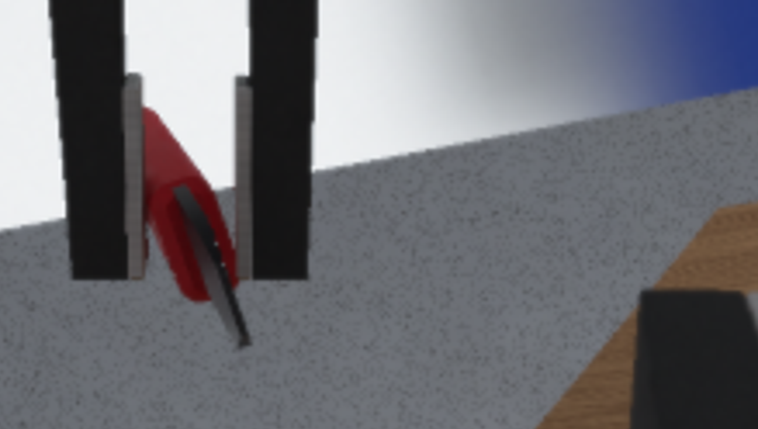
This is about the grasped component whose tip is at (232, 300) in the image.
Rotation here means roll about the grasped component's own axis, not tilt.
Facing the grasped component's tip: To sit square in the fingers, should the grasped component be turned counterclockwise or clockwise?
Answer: Clockwise
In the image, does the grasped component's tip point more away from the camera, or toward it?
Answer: Toward
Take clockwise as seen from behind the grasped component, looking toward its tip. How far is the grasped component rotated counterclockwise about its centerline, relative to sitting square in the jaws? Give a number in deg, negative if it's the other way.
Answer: -18
